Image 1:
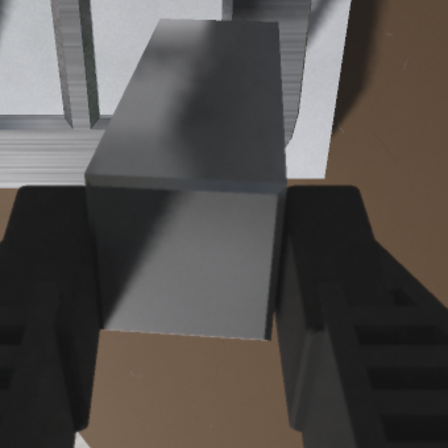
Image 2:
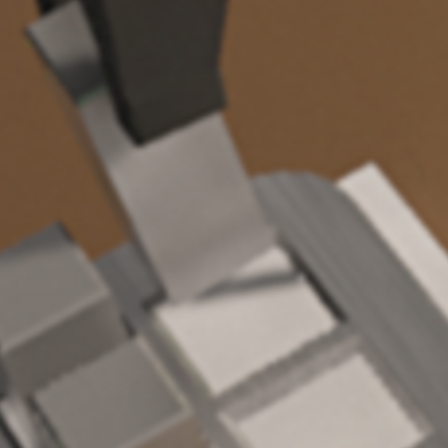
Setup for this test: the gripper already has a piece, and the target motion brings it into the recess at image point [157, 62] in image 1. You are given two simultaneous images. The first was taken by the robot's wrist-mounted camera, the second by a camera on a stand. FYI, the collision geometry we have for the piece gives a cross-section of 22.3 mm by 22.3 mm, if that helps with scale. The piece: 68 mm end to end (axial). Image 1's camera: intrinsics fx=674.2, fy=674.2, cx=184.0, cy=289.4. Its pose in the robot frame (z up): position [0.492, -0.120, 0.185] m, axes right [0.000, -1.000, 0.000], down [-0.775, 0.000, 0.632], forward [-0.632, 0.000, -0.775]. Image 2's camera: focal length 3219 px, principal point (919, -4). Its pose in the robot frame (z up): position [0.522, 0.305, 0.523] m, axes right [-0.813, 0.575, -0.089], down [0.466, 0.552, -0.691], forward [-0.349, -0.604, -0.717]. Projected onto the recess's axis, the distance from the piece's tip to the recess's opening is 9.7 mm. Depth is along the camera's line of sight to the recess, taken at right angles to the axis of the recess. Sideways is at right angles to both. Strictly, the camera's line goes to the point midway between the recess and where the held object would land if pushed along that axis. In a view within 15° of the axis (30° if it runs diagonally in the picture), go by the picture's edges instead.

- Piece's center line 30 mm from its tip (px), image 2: (159, 154)
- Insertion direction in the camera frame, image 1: [0.00, -0.63, 0.78]
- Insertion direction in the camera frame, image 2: [0.09, 0.69, 0.72]
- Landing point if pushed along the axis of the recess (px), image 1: (215, 59)
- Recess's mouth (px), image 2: (243, 310)
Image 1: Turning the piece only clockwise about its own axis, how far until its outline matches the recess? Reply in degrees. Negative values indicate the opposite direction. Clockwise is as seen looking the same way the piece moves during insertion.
0
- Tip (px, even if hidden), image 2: (200, 242)
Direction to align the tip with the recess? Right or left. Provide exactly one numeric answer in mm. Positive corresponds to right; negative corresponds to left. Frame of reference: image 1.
-12.3
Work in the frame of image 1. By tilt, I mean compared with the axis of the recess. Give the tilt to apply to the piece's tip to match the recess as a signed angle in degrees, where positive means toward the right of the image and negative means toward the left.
-6°
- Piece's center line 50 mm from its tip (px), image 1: (196, 196)
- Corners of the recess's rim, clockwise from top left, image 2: (152, 302), (273, 235), (336, 318), (212, 388)
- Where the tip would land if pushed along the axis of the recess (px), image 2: (212, 273)
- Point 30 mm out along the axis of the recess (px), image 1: (151, 125)
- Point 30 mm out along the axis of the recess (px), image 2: (205, 210)
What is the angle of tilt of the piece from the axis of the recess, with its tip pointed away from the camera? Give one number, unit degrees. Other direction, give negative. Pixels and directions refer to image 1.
3
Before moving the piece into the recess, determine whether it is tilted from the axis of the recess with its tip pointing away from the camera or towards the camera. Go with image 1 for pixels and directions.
Away
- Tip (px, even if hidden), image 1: (217, 77)
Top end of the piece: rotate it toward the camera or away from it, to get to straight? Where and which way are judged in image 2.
Away
